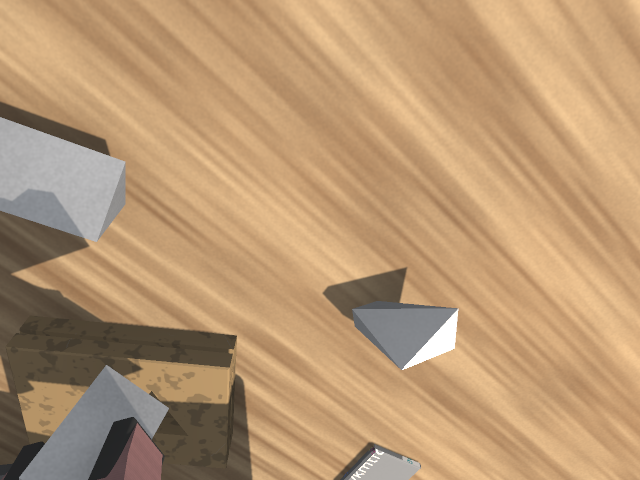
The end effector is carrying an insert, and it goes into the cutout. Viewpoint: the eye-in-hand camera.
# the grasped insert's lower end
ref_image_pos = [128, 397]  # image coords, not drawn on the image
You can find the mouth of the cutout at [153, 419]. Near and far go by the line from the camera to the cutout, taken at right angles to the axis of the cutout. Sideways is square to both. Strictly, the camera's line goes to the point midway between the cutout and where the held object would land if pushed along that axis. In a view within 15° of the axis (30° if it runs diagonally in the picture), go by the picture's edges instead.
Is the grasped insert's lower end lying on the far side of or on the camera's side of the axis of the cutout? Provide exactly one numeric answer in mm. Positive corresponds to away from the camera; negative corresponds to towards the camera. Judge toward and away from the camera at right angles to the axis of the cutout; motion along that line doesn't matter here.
-16.0
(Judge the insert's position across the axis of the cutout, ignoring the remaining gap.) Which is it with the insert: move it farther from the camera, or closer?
Move it farther from the camera, 16.0 mm.
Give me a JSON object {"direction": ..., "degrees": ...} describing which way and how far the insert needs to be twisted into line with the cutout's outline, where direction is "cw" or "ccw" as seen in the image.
{"direction": "cw", "degrees": 27}
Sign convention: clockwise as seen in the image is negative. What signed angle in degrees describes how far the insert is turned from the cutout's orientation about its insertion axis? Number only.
27
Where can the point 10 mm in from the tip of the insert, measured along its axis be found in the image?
[104, 432]
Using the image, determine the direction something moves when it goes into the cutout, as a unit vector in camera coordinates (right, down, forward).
[0.01, -0.50, 0.87]
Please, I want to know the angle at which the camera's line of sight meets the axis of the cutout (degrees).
51
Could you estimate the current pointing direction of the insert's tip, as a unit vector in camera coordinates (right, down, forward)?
[0.18, -0.47, 0.86]
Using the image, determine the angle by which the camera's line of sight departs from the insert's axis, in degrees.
54
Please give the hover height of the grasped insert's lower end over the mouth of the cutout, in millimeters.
9.2
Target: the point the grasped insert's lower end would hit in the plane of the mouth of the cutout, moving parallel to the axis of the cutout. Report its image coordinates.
[141, 368]
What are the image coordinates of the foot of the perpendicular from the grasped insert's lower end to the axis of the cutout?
[142, 449]
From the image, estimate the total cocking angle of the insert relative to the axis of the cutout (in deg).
9
